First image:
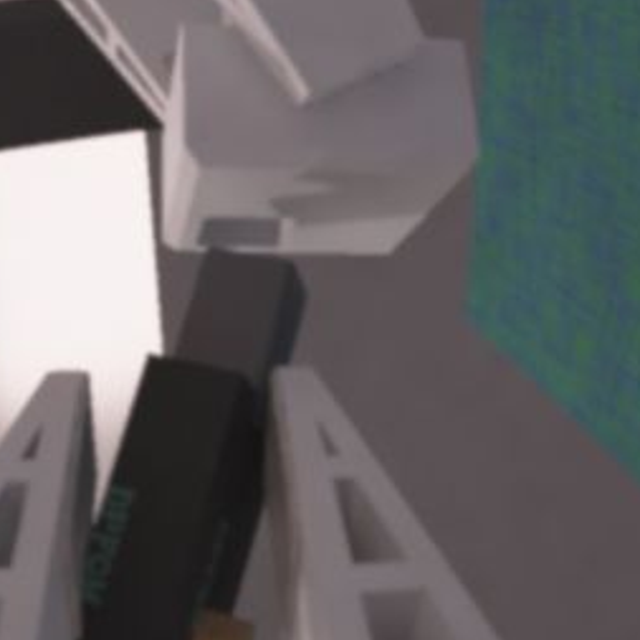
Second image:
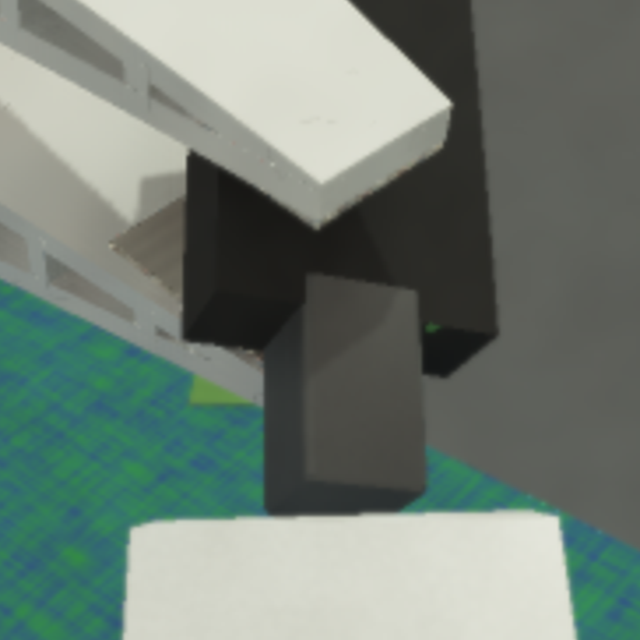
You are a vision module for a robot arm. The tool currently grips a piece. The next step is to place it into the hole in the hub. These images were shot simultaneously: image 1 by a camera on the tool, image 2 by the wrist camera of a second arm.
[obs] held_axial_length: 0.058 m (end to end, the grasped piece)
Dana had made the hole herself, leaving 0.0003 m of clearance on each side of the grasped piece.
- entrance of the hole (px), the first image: (244, 233)
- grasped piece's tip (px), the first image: (258, 269)
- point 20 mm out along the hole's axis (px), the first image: (248, 380)
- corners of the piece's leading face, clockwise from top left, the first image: (206, 245), (293, 260), (307, 293), (227, 278)
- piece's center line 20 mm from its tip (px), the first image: (215, 422)
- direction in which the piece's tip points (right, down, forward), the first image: [0.28, -0.92, 0.27]
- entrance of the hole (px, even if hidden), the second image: (425, 568)
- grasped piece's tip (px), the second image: (344, 504)
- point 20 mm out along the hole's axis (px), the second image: (410, 386)
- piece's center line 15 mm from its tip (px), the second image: (340, 349)
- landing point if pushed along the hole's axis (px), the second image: (347, 573)
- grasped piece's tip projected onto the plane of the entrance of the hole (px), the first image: (256, 216)

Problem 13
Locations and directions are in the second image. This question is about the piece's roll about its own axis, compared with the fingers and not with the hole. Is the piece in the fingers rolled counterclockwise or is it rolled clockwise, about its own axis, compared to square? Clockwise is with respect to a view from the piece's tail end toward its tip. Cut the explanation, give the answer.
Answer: counterclockwise

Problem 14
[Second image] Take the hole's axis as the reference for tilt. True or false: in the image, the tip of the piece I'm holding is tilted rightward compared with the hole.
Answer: False

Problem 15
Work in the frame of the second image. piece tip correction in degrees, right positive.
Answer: 2

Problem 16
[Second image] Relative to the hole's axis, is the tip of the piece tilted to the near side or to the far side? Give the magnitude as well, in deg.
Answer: 17 degrees to the far side

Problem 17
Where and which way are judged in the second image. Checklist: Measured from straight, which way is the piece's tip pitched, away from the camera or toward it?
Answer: The tip is pitched 17° away from the camera.

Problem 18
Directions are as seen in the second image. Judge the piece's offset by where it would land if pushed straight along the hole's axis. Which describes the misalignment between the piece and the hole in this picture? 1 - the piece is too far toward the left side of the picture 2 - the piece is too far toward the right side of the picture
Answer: 1

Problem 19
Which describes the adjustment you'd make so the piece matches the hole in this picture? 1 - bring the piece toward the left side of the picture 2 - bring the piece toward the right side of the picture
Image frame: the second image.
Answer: 2

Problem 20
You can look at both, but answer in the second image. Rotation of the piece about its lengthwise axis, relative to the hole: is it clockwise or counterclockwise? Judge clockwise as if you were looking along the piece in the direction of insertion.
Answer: counterclockwise

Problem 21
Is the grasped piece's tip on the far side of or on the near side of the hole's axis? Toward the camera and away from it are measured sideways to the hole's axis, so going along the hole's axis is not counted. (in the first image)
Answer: near side

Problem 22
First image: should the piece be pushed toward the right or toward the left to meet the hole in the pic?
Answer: toward the left

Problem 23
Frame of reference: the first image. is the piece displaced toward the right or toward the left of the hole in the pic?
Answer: toward the right
